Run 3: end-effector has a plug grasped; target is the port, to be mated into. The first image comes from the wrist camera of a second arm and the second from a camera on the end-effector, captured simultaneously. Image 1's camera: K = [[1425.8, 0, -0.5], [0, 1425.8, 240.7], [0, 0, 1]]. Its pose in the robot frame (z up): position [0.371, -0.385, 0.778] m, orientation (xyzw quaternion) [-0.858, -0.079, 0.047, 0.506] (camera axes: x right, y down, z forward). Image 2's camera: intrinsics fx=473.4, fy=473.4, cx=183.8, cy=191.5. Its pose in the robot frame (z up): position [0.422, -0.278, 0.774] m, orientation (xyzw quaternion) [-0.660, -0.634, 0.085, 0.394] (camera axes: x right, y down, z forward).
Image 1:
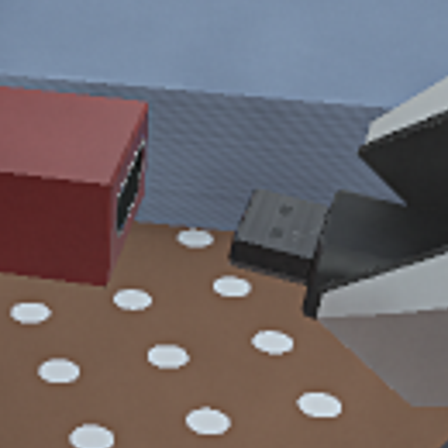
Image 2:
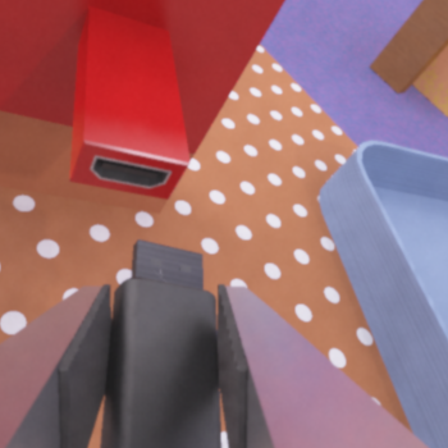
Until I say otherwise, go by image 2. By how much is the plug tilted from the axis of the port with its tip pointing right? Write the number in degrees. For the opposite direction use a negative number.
6
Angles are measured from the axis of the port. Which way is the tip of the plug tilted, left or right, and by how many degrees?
Right, 6 degrees
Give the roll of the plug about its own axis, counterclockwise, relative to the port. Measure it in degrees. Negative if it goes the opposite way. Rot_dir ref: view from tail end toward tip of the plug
-2
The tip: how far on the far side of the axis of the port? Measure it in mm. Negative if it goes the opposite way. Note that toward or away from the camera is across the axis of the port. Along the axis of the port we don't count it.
11
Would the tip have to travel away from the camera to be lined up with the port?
no
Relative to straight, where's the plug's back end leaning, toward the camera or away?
It's leaning away from the camera.
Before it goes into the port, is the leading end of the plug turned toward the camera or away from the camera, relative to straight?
toward
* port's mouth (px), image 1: (129, 191)
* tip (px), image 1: (240, 229)
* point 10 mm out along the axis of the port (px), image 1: (223, 202)
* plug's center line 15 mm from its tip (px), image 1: (372, 263)
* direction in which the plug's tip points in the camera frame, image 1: [-0.94, -0.26, 0.23]
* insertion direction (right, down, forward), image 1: [-0.96, -0.13, 0.23]
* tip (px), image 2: (166, 250)
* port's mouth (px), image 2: (129, 173)
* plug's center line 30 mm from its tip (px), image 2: (162, 412)
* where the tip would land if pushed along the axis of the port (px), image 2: (162, 207)
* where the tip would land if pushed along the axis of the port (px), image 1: (142, 217)
